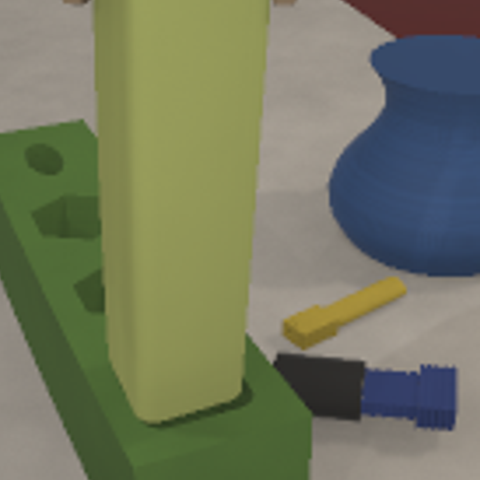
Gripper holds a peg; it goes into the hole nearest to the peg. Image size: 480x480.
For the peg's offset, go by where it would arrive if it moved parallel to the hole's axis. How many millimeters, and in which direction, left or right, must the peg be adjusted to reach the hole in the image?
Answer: 2 mm, right
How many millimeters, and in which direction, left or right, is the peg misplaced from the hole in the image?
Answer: 2 mm, left
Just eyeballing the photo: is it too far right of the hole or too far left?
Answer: It's too far left.
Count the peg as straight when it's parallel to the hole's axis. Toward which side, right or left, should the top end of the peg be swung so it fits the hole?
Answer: left
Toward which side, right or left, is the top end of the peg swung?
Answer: right
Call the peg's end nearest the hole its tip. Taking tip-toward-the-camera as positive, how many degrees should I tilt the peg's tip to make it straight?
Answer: 11 degrees
